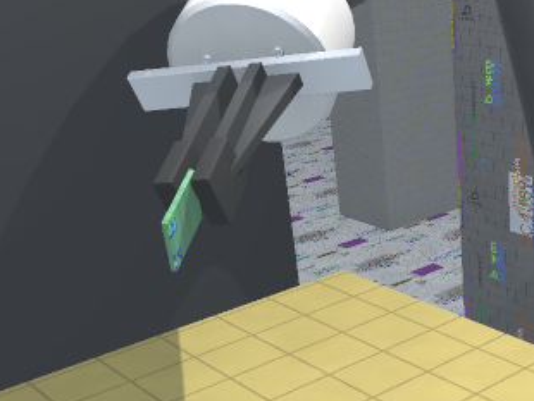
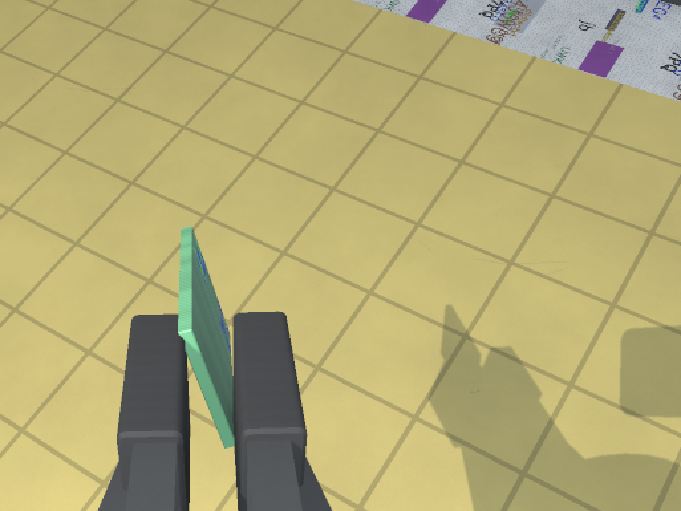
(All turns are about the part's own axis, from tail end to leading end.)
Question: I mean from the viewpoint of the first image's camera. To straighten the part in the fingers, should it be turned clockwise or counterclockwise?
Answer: Counterclockwise
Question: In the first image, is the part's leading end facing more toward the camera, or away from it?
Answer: Toward
